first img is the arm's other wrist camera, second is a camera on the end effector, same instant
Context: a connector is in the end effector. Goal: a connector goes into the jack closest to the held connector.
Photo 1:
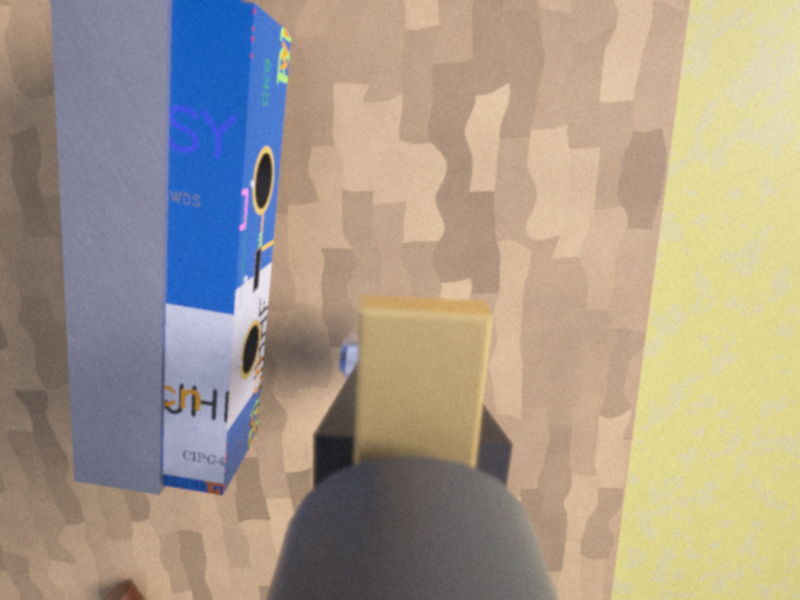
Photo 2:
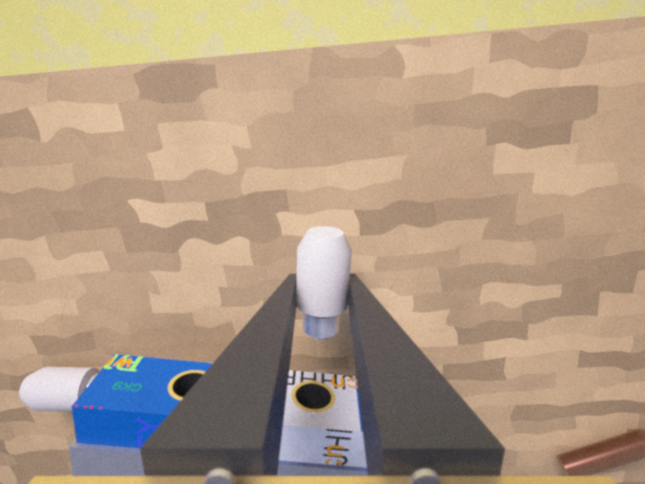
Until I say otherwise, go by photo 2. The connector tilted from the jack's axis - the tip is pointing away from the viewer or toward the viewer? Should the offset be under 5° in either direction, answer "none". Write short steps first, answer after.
Tip at (320, 332)
30 mm back along its center line: (323, 268)
If it were straight, that would be at (328, 268)
The difference has a component of 0.2 px toward the viewer
At about 1.01 px/mm, that's 0.2 / 1.01 = 0.2 mm
Its tail end leans asin(0.2 / 30) = 0° that way
=> none
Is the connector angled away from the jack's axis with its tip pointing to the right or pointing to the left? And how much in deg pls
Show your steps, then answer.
Tip at (320, 332)
30 mm back along its center line: (323, 268)
If it were straight, that would be at (328, 268)
The difference has a component of 4.9 px to the left
At about 2.49 px/mm, that's 4.9 / 2.49 = 2.0 mm
Its tail end leans asin(2.0 / 30) = 4° that way, so its tip points to the right
=> Right, 4°
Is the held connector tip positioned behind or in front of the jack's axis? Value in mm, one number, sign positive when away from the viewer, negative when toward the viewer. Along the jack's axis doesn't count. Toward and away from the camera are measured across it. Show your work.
Photo 2: tip at (320, 332), jack at (313, 395)
Photo 1: tip at (342, 355), jack at (251, 349)
Let g be the gap along the axis, d the offset away from photo 2's camera, and s the offset to the right in photo 2
s ≈ -0.4 mm
In photo 2 it looks 25.4 mm out along the axis: 0.75 g + 0.66 d = 25.4
In photo 1 it looks 28.9 mm out along the axis: 0.97 g + 0.24 d + 0.1 s = 28.9
Solving: g = 28.3 mm, d = 6.4 mm
=> 6.4
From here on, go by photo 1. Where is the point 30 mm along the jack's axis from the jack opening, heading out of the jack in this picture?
(343, 364)
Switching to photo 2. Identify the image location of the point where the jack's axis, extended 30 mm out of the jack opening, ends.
(320, 337)
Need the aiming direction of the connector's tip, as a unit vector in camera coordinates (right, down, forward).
[-0.04, 0.94, 0.35]
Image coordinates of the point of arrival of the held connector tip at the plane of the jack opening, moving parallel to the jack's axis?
(313, 386)
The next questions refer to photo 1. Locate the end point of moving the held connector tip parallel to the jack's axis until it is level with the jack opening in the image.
(257, 341)
